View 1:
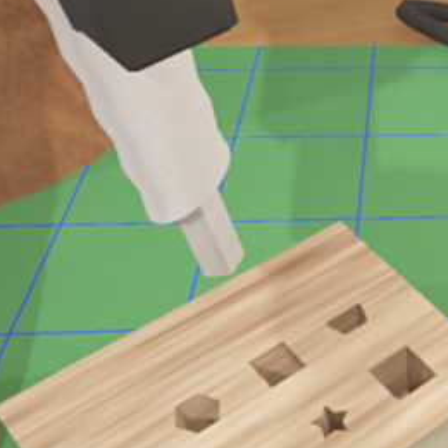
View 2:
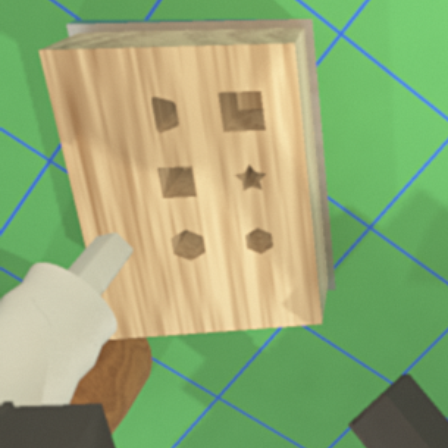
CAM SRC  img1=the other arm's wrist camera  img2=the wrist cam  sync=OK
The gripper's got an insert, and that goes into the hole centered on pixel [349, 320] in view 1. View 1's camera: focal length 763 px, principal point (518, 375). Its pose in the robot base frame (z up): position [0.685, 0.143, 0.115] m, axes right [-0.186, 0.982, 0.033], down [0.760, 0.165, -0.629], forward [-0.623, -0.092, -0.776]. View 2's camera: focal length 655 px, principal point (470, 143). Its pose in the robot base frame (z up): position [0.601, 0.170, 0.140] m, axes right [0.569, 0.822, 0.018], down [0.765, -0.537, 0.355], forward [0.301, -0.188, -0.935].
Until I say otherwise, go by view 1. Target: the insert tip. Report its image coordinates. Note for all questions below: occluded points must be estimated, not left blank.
(226, 262)

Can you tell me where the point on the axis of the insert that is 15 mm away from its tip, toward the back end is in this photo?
(188, 177)

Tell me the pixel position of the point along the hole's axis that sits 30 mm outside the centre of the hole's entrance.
(332, 184)

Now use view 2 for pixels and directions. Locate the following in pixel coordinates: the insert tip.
(117, 245)

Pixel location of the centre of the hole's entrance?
(165, 114)

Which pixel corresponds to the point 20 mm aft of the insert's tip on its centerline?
(55, 325)

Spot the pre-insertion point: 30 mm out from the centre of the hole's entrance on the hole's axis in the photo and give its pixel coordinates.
(103, 176)

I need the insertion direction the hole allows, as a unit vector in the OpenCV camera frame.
[-0.12, -0.35, 0.93]

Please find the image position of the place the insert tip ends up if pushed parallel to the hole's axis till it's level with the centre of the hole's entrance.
(159, 191)

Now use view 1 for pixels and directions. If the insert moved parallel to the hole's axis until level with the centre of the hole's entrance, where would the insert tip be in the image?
(254, 355)

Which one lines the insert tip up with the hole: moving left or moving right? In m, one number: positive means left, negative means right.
-0.0160

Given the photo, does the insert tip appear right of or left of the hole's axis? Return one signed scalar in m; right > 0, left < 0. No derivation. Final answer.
-0.0160

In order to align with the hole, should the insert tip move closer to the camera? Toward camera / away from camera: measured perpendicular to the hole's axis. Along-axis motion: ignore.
no

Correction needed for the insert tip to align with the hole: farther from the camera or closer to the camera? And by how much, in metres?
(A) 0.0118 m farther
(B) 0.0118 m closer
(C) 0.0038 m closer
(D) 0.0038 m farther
D

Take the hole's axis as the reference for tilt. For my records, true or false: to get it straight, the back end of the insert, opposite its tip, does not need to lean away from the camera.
True

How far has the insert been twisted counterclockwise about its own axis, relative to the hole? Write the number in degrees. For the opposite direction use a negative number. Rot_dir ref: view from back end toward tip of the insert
32

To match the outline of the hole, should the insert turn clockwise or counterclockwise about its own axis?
clockwise

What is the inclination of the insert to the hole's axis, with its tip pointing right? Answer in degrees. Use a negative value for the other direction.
6

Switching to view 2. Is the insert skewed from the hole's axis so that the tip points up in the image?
yes

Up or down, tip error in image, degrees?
Up 4°
